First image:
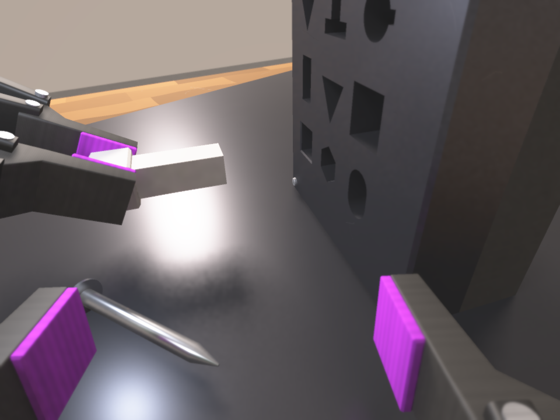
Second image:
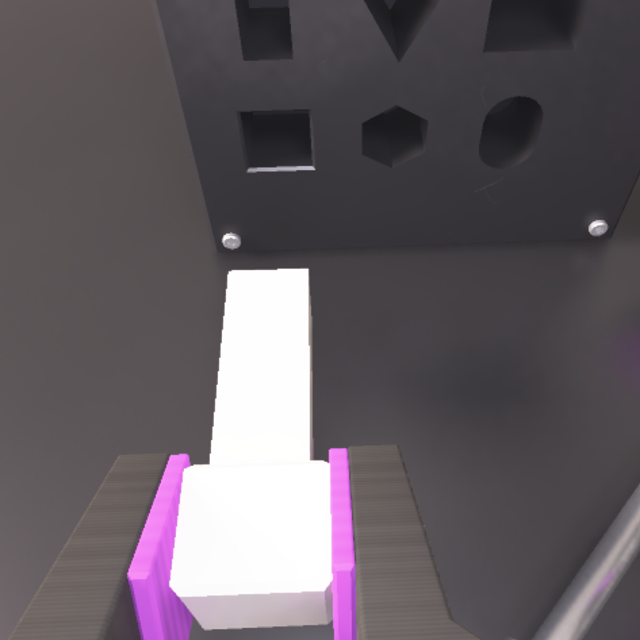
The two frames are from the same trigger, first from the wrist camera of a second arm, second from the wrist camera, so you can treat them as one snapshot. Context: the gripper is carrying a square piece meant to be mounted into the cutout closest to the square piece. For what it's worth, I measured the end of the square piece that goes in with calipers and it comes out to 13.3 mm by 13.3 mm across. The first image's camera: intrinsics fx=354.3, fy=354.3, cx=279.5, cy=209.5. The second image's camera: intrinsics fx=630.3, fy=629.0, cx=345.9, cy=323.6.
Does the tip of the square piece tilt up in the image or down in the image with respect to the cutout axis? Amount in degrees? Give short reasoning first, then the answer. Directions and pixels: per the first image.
Tip at [222, 163]
30 mm back along its center line: [150, 174]
If it were straight, that would be at [150, 174]
The difference has a component of 0.0 px down in the image
At about 2.44 px/mm, that's 0.0 / 2.44 = 0.0 mm
Its rear end leans asin(0.0 / 30) = 0° that way
=> 0°
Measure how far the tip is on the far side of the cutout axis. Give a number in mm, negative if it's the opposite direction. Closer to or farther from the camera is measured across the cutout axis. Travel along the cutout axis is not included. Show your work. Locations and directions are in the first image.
The first image: tip at [222, 163], cutout at [305, 142]
The second image: tip at [272, 295], cutout at [277, 142]
Let g be the gap along the axis, d the offset away from the first image's camera, and s the offset downward in the first image
s ≈ 3.6 mm
In the first image it looks 37.0 mm out along the axis: 0.94 g + 0.33 d = 37.0
In the second image it looks 0.1 mm across the axis (right is positive): -0.84 d + 0.54 s = 0.1
Solving: g = 38.6 mm, d = 2.2 mm
=> 2.2
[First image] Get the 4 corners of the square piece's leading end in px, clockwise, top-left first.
[218, 143], [223, 155], [226, 183], [221, 170]
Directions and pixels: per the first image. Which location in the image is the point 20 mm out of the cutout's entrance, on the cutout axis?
[263, 148]
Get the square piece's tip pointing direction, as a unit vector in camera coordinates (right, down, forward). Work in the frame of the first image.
[0.95, -0.19, 0.24]
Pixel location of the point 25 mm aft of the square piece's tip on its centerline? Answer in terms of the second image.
[267, 420]
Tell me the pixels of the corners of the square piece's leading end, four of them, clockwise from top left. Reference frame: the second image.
[228, 271], [308, 268], [311, 317], [239, 320]
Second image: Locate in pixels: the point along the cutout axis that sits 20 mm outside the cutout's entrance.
[275, 206]
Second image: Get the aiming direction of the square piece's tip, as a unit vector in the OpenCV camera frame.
[-0.04, -0.79, 0.61]
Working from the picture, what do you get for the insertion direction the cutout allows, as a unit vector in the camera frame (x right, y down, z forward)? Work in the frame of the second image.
[-0.04, -0.79, 0.61]
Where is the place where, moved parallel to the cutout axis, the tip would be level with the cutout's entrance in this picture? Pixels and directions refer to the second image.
[277, 158]
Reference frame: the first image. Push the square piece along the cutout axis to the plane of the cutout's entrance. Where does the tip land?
[305, 150]
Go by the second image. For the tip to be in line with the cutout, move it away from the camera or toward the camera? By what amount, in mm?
toward, 4.2 mm
